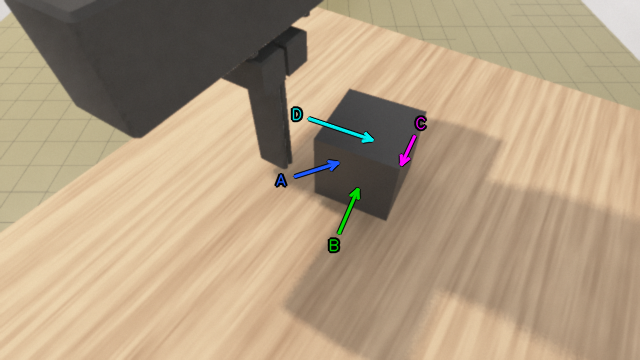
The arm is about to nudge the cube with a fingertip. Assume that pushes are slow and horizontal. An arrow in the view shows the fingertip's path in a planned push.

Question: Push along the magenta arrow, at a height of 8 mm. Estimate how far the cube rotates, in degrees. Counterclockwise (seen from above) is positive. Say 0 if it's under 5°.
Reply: -14

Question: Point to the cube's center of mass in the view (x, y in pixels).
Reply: (367, 154)
